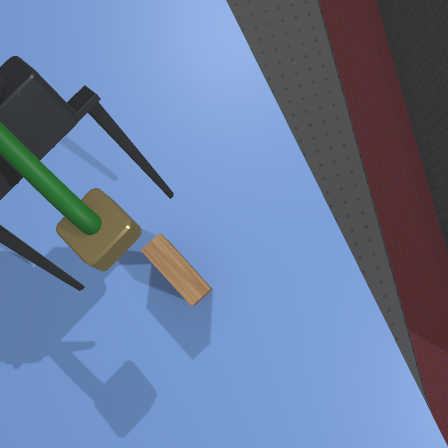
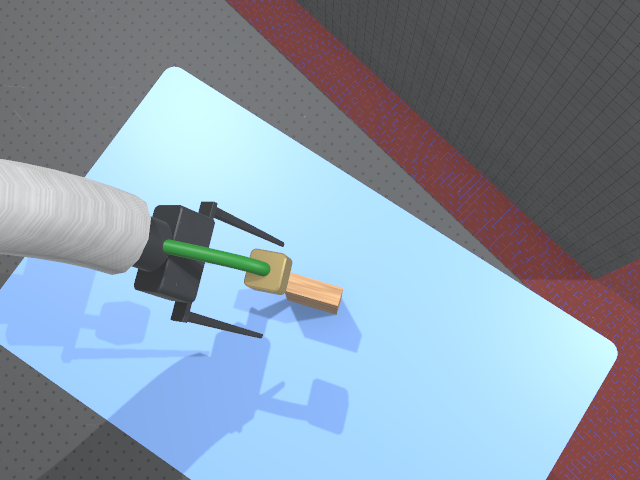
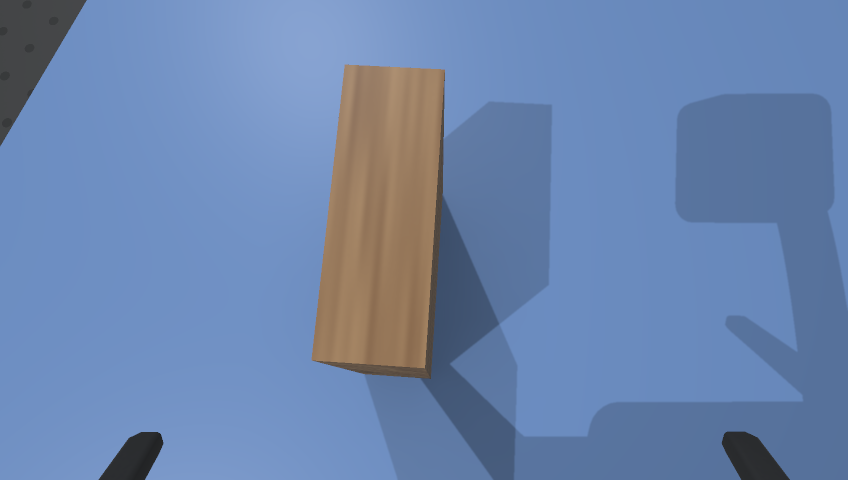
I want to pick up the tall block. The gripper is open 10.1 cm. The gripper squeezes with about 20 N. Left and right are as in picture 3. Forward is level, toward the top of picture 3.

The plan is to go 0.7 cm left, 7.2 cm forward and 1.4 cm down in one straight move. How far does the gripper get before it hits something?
All the way
